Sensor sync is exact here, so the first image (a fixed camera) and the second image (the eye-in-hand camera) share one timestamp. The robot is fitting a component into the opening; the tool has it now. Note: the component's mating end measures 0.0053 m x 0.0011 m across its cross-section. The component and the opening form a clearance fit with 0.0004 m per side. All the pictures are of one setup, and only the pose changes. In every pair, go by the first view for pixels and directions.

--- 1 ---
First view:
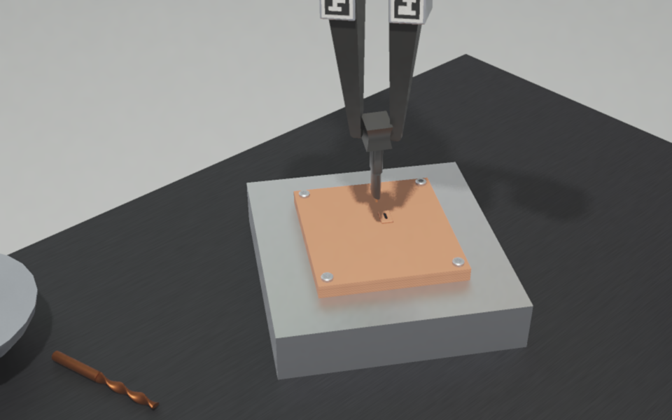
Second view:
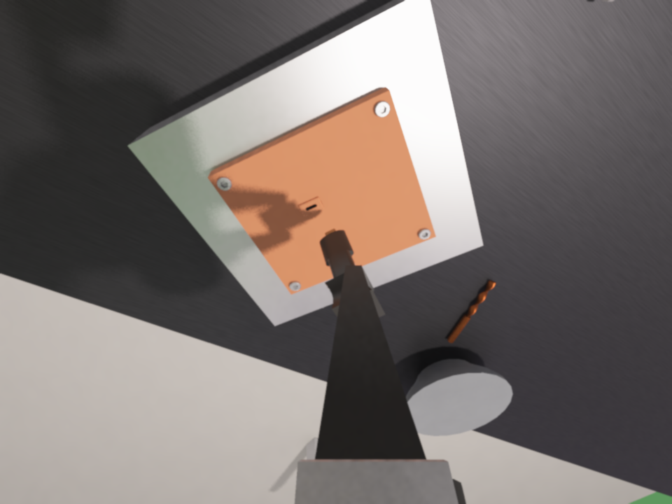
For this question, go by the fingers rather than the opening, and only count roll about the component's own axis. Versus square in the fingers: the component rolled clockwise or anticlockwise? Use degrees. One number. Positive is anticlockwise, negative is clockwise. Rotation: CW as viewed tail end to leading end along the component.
+23.7
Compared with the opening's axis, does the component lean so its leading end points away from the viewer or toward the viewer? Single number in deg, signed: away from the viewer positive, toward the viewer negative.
+6.1
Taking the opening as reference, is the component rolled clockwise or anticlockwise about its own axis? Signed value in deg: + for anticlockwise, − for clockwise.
+0.5
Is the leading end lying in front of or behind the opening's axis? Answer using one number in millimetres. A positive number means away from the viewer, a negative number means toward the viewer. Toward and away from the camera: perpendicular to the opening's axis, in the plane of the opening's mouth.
-6.9
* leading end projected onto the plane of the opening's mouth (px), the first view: [374, 222]

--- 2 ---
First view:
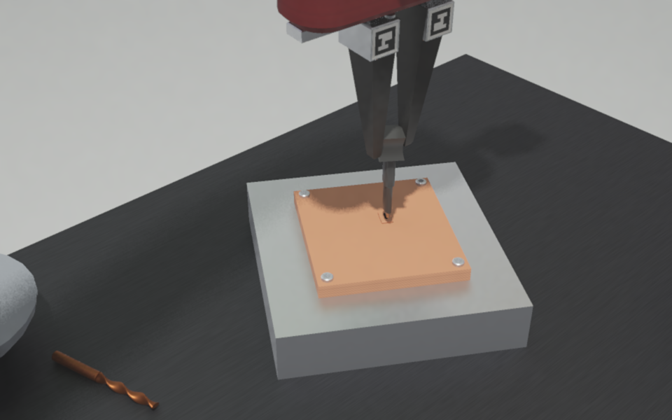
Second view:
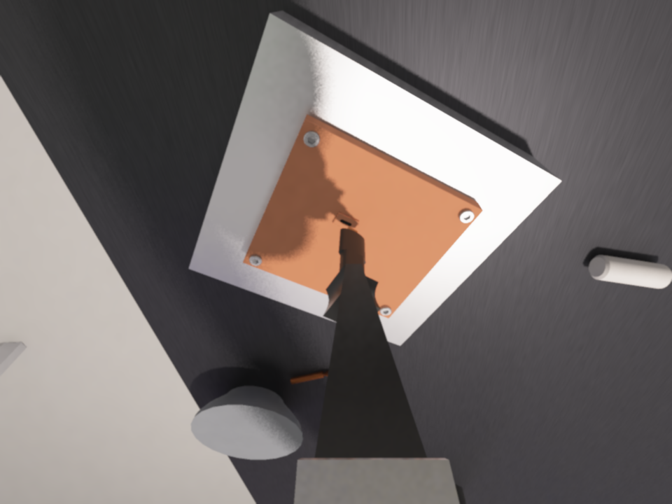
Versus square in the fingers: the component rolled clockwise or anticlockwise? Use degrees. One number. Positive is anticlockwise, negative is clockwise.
-29.6
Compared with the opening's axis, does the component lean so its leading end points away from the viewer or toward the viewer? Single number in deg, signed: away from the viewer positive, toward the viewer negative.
-1.6
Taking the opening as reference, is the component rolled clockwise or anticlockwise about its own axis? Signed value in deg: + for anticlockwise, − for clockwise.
-3.2
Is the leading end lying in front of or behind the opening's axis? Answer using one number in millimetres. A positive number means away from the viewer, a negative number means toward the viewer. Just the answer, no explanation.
-3.6
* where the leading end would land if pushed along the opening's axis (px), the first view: [386, 219]

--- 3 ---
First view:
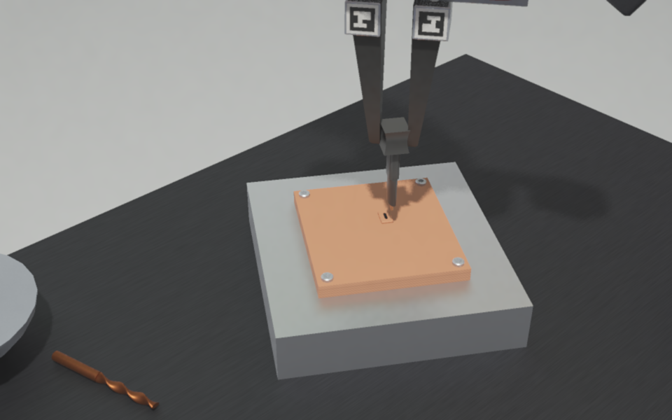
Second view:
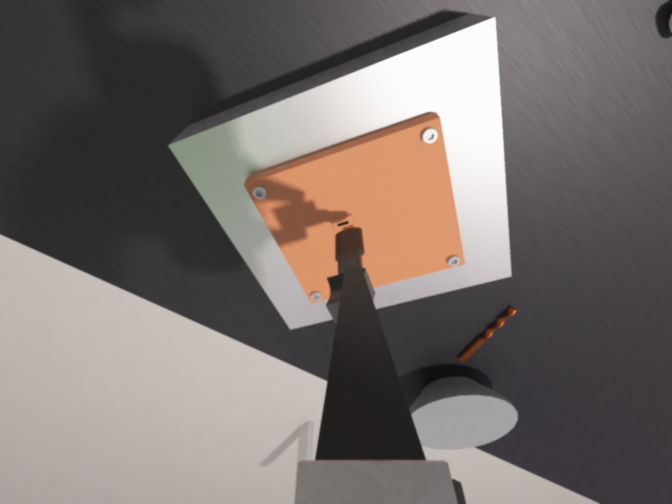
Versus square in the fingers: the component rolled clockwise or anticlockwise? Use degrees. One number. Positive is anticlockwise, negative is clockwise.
+19.6
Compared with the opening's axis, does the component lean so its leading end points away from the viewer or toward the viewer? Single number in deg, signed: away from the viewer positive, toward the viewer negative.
0.0
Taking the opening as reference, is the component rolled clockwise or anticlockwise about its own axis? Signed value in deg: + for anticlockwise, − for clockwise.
-0.1
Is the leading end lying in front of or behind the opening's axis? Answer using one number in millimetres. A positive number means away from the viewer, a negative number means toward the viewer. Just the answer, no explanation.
-2.4
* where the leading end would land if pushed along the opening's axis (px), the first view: [390, 218]

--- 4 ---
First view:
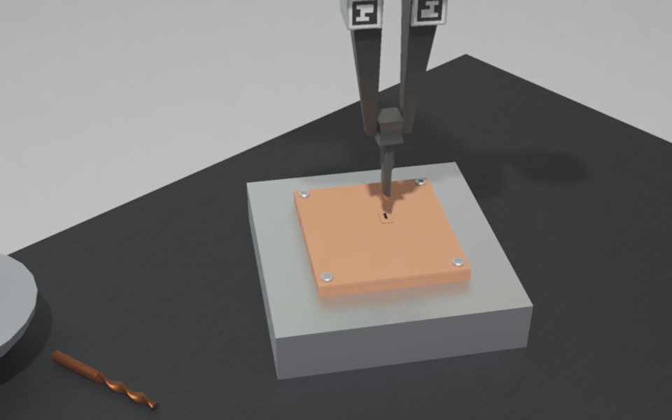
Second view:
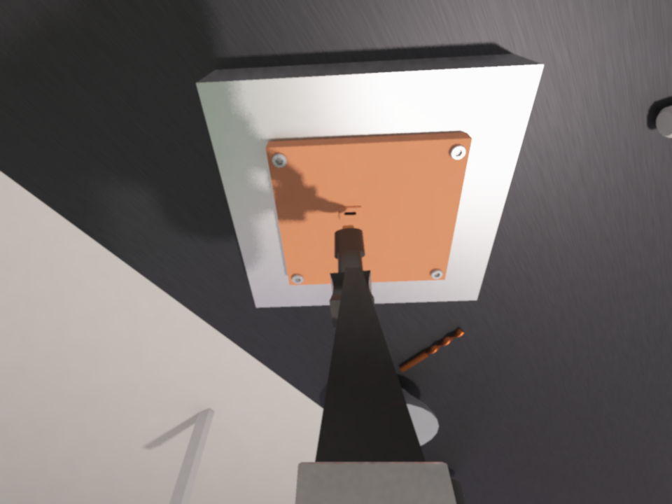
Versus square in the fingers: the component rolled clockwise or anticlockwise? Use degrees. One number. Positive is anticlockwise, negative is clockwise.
+5.5
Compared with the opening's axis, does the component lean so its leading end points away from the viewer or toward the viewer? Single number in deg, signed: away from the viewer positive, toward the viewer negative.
+0.1
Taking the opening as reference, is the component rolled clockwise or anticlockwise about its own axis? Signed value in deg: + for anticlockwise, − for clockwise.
+2.7
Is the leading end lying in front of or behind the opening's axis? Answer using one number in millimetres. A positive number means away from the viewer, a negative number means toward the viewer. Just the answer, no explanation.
+1.4
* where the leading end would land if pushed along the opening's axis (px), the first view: [385, 214]
